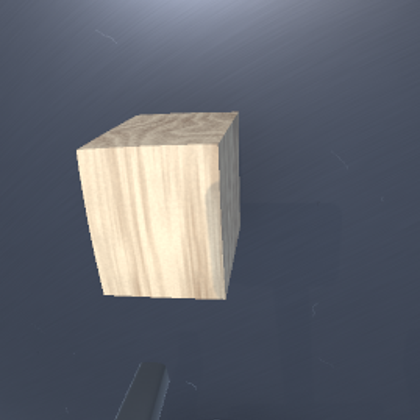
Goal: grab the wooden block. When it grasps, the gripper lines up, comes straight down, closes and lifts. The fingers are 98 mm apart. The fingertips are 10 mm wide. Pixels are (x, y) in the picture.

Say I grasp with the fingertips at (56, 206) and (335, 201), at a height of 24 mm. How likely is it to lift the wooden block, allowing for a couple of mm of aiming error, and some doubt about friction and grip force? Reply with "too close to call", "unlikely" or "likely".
likely
